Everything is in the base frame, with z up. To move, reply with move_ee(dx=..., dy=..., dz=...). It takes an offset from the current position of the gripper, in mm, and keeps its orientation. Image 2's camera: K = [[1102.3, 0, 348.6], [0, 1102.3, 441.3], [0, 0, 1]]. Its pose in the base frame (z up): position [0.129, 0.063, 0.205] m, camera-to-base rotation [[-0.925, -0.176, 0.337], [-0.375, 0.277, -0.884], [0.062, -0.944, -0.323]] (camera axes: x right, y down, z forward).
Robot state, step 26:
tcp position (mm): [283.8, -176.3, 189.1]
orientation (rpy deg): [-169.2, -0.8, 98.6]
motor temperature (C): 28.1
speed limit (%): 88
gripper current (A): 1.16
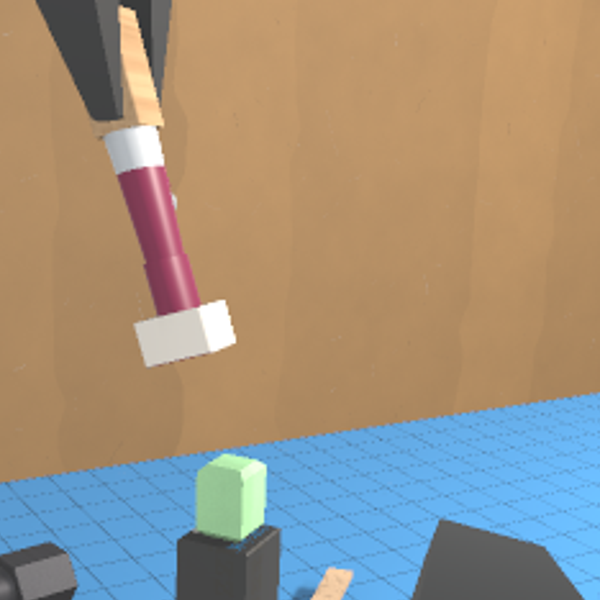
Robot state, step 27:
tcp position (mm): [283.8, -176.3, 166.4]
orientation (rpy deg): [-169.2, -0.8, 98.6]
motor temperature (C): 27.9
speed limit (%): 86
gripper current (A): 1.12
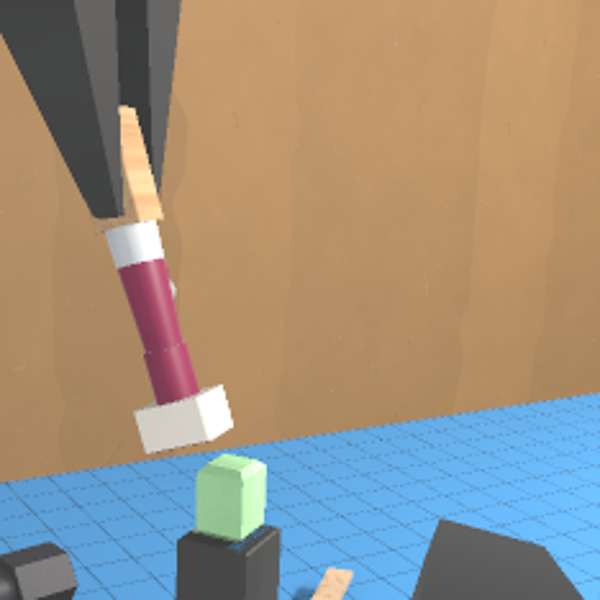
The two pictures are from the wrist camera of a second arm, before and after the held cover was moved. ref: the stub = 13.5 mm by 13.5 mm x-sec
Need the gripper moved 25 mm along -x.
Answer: move_ee(dx=-25.0, dy=0.0, dz=0.0)

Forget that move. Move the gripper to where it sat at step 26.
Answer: move_ee(dx=0.0, dy=0.0, dz=22.7)
